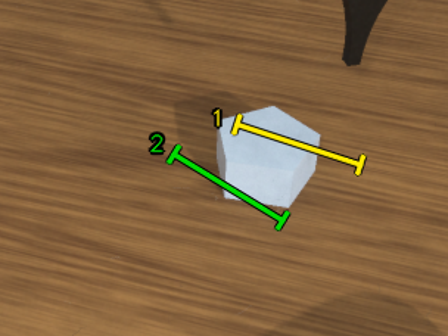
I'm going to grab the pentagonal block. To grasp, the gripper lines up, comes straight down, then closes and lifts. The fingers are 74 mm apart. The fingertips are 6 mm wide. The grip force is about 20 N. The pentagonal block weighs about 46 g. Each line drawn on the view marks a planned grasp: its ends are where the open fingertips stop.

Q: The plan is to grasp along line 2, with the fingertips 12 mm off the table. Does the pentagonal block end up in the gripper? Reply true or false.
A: false
